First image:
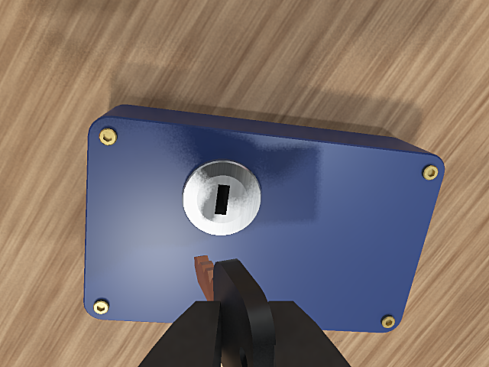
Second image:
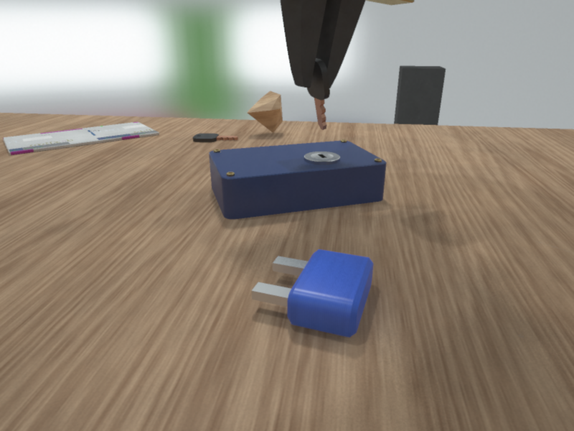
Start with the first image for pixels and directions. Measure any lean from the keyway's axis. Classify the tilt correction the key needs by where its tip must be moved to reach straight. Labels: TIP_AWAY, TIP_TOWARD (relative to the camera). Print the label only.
TIP_TOWARD
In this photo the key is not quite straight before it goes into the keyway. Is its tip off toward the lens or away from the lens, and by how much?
Away from the lens, 3°
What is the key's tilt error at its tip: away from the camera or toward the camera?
The tip is off by 3° away from the camera.
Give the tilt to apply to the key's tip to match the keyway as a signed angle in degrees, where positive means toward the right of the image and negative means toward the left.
+13°
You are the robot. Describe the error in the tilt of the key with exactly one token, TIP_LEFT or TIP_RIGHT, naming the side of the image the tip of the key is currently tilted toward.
TIP_LEFT
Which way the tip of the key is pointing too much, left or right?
It points too much to the left.
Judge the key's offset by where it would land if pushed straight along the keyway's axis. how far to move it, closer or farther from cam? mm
closer, 10.6 mm
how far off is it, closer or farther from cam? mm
farther, 10.6 mm
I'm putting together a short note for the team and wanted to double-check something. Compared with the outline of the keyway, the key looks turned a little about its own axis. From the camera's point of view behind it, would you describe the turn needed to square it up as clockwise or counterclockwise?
Clockwise
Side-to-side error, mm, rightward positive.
-7.3 mm
